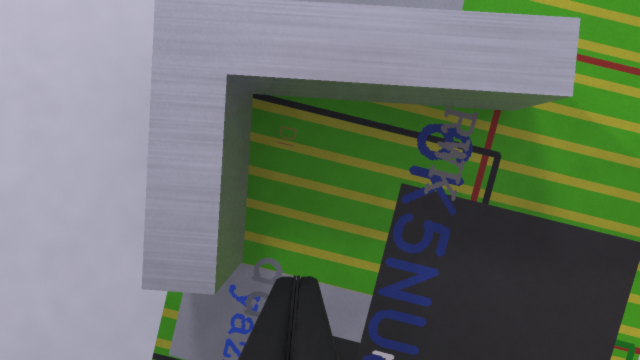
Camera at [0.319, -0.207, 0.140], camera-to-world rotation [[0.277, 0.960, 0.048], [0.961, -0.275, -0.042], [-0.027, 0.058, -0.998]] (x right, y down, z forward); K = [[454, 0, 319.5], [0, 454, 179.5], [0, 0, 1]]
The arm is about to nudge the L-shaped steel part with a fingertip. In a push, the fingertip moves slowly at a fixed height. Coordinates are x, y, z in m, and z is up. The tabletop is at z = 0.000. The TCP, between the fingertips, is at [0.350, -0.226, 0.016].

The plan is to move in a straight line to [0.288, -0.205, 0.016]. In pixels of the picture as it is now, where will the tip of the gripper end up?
[305, 38]

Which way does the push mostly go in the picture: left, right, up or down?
up

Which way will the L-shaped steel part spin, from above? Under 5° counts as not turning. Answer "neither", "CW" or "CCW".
neither

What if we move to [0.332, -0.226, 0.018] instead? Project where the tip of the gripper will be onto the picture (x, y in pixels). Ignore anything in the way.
[277, 218]

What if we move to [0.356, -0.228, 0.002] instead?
[298, 288]

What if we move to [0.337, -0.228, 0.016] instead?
[277, 237]

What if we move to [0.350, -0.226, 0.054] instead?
[281, 332]

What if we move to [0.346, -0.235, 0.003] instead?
[269, 264]
